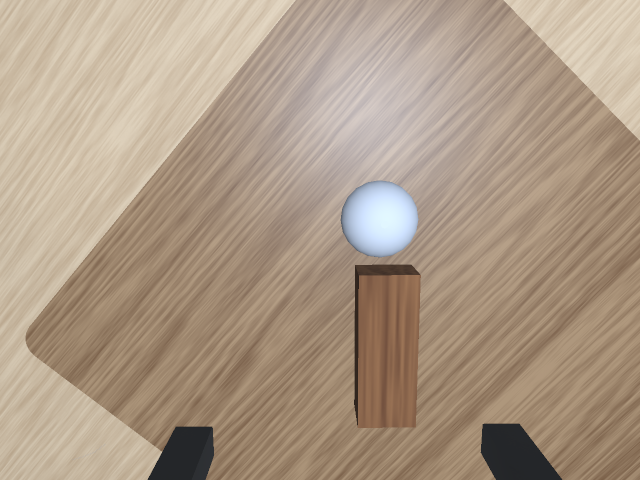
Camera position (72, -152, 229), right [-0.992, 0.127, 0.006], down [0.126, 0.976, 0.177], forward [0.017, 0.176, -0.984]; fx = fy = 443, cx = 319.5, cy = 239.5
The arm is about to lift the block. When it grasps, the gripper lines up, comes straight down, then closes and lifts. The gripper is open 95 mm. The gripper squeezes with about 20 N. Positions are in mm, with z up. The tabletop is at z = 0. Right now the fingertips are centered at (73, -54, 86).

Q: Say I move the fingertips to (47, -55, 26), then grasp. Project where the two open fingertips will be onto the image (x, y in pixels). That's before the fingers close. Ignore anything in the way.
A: (296, 354) and (490, 352)

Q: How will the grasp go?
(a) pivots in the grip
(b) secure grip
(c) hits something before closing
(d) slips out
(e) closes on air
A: e
